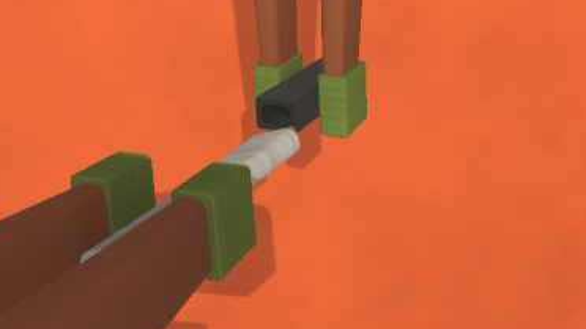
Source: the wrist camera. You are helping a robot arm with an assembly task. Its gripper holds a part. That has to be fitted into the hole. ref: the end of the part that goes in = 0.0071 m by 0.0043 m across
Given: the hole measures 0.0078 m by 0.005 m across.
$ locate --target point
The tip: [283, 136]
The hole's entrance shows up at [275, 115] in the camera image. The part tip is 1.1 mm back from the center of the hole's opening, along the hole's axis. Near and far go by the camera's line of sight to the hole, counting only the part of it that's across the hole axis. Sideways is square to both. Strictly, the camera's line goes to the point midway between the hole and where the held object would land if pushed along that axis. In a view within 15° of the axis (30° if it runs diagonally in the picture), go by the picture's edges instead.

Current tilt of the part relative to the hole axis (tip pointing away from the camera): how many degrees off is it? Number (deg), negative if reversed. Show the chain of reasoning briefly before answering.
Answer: If it were straight, the part would be seen about 34° from end-on
It's seen about 25° from end-on
Its back end leans 34 - 25 = 9° toward the camera, so its tip points away from the camera
Answer: 9
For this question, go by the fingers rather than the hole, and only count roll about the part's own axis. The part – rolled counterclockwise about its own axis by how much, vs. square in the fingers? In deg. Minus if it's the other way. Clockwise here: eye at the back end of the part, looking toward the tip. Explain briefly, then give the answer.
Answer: Across its tip, its midline runs from [281, 128] to [286, 145]
Square in the fingers, that would run from [283, 128] to [284, 145]
So it's rolled about 14° counterclockwise
Answer: 14
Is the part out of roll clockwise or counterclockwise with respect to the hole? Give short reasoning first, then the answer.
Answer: Across its tip, its midline runs from [281, 128] to [286, 145]
Matched to the hole, that would run from [283, 128] to [284, 145]
So it's rolled about 16° counterclockwise
Answer: counterclockwise
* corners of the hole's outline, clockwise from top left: [260, 103], [289, 107], [290, 127], [262, 123]
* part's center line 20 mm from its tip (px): [253, 160]
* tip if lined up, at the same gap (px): [273, 117]
